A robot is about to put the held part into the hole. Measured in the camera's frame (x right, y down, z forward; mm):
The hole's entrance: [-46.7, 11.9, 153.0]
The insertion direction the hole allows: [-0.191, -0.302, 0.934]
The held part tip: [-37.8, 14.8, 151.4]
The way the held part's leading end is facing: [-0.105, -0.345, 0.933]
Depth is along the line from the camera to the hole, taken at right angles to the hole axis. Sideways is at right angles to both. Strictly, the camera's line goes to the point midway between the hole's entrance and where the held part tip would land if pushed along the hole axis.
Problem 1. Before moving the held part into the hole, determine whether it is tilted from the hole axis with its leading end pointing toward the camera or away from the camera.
Toward

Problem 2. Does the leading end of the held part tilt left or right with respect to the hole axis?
Right

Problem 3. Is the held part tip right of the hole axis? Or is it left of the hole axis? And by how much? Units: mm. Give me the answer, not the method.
Right, 8.6 mm

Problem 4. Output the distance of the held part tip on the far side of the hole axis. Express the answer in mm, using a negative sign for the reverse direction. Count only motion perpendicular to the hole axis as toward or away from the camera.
+0.2
